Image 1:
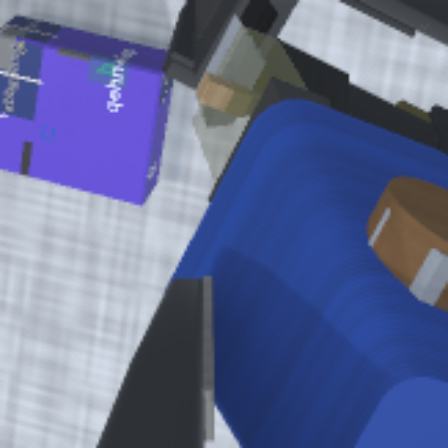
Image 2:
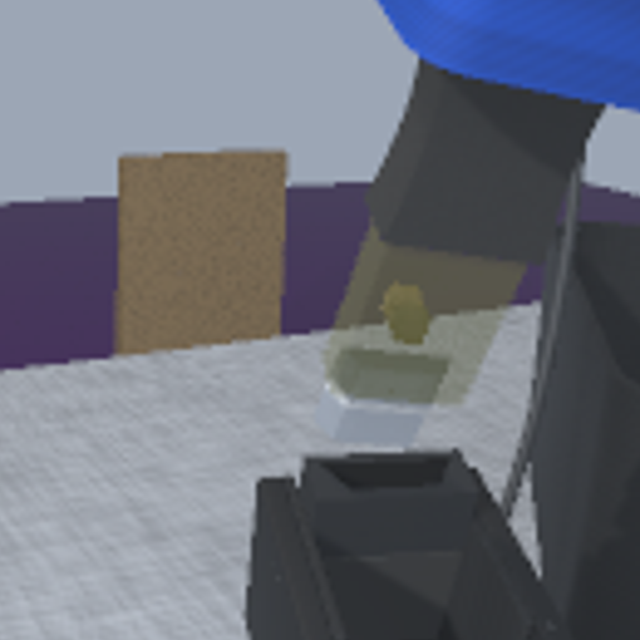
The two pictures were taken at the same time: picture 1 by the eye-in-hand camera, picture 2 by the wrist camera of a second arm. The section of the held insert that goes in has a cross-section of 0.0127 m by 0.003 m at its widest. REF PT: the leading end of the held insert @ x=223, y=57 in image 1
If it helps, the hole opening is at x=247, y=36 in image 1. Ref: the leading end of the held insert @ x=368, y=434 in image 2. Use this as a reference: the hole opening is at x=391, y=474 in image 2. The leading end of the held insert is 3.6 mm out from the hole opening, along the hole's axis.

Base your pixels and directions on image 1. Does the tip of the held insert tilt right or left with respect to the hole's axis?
left

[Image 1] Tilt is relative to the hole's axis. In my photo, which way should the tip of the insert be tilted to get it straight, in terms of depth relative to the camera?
Toward the camera

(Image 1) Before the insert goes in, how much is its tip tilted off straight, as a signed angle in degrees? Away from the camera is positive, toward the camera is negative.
+4°

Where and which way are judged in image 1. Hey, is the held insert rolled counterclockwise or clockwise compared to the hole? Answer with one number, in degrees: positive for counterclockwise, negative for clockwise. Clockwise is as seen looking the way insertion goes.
0

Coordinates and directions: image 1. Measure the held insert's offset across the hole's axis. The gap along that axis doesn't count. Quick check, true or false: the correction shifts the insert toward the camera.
True

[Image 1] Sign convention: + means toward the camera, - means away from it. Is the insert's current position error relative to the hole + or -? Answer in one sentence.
The error is -.
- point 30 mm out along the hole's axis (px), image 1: x=255, y=156
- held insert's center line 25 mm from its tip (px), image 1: x=264, y=141
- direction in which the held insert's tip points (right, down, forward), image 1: [-0.19, -0.28, 0.94]
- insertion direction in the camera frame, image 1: [-0.02, -0.36, 0.93]
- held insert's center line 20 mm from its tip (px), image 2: x=431, y=289
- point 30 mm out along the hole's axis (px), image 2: x=436, y=227
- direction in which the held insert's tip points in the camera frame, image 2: [-0.15, 0.79, 0.59]
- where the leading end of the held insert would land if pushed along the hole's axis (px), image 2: x=364, y=461
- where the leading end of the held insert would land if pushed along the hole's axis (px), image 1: x=223, y=44
